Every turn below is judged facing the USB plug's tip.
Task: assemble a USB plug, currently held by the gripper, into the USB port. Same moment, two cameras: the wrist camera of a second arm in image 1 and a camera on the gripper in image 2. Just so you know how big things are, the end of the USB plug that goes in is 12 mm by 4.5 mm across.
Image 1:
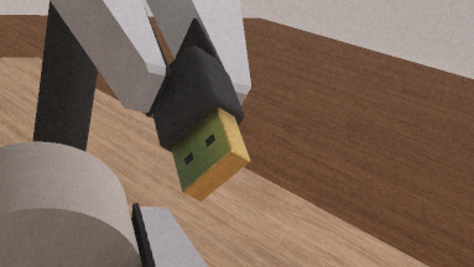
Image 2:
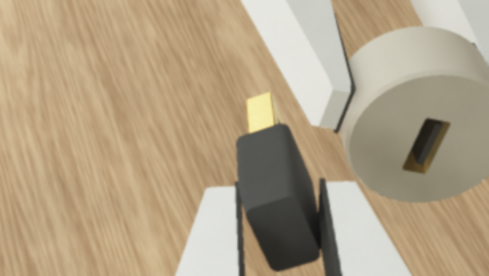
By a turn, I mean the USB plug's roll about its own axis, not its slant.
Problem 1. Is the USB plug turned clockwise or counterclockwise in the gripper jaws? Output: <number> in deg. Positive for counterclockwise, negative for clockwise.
-18.6

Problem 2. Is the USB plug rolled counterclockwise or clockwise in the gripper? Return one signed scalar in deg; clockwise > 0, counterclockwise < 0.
18.6
